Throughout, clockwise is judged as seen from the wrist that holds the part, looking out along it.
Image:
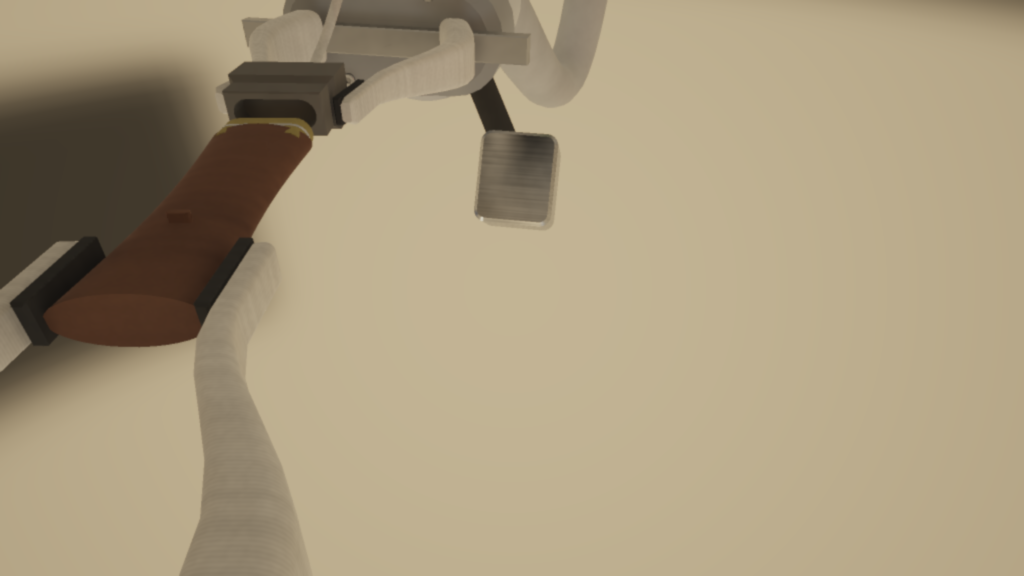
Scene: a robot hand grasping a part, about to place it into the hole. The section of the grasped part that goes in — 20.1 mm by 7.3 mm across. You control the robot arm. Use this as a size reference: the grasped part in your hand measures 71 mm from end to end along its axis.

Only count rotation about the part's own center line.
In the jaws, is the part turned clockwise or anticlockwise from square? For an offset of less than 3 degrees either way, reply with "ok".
ok
